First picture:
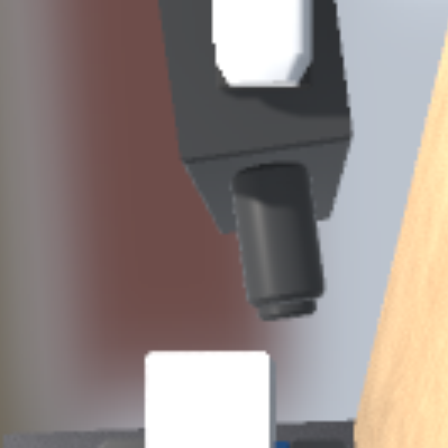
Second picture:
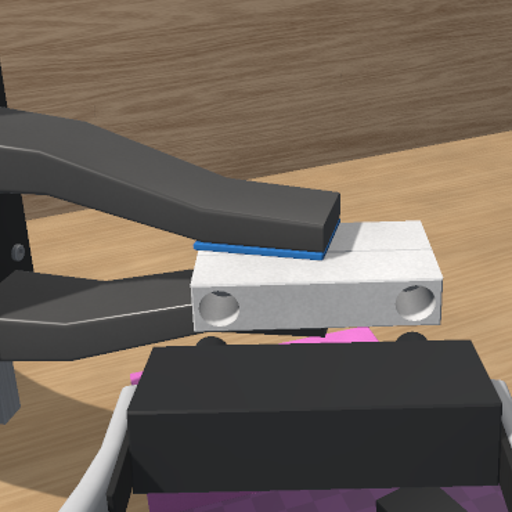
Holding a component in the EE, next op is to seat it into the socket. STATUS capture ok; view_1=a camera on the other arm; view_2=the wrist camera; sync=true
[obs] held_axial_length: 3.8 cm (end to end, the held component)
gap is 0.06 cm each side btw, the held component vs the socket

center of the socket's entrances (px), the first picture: (223, 358)
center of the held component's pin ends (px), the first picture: (287, 311)
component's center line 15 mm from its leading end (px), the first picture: (269, 179)
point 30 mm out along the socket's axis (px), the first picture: (223, 95)
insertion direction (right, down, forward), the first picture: [0.00, 1.00, 0.07]
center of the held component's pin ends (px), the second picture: (311, 349)
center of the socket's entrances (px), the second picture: (317, 306)
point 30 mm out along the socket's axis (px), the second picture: (323, 390)
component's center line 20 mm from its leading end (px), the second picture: (313, 396)
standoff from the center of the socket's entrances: 5 mm
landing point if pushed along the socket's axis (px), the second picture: (310, 335)
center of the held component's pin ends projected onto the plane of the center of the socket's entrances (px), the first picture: (287, 357)

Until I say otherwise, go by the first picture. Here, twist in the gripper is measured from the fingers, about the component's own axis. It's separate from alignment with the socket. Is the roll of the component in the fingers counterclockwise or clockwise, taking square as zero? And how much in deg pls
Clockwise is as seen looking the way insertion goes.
0°

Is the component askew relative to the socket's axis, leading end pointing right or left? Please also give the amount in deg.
8° right

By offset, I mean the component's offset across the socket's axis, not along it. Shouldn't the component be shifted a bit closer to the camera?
No

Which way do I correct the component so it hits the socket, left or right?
left

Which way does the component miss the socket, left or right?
right

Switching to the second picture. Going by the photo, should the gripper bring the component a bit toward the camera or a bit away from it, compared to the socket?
A bit toward the camera, 7 mm.
